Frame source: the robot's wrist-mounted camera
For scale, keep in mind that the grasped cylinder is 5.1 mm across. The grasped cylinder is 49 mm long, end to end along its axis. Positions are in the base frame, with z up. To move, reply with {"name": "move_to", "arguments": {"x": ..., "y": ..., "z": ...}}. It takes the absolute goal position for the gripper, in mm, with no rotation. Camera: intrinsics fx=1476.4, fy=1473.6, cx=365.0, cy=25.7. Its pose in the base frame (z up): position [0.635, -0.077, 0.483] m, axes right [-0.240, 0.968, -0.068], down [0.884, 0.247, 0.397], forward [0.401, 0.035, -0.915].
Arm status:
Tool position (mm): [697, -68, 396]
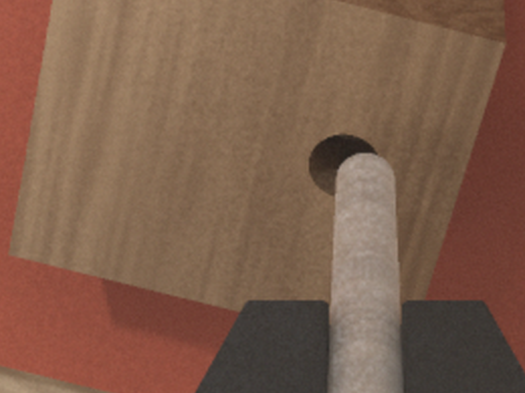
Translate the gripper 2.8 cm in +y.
{"name": "move_to", "arguments": {"x": 697, "y": -40, "z": 396}}
